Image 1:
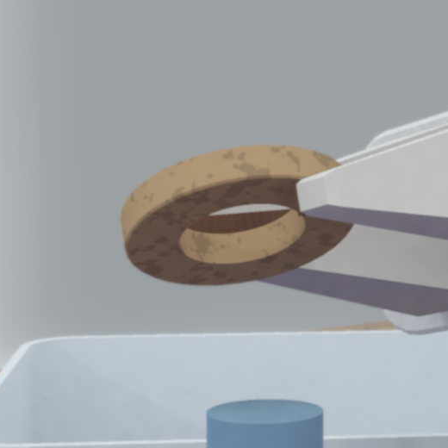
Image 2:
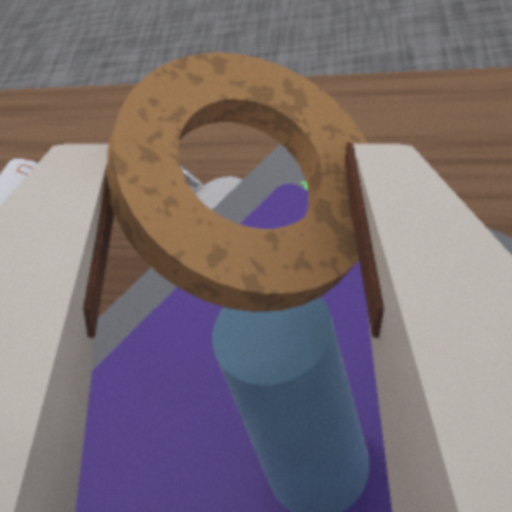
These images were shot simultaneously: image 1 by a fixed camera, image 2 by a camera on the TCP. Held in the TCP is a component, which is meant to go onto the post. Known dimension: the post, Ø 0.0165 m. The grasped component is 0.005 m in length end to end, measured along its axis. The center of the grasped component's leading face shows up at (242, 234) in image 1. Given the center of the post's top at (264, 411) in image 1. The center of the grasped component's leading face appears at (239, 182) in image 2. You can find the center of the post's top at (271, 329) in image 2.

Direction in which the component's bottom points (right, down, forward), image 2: [-0.29, 0.64, 0.71]
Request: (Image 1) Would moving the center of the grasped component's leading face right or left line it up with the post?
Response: Right
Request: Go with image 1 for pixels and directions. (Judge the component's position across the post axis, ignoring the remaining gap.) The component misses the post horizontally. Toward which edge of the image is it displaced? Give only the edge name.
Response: left
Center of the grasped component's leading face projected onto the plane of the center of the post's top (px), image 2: (281, 311)
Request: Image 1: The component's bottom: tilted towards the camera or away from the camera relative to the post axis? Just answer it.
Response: Towards
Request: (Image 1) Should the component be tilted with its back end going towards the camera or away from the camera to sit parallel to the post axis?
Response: Towards
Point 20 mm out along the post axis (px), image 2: (237, 229)
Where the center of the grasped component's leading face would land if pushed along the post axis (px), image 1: (244, 412)
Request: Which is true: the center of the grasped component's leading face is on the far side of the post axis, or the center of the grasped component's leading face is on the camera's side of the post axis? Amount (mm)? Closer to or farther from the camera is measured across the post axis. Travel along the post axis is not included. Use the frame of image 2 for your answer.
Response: Far side, 2 mm
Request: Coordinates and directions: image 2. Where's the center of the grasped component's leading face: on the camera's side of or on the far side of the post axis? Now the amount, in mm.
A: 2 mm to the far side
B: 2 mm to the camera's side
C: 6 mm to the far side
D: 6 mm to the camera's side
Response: A
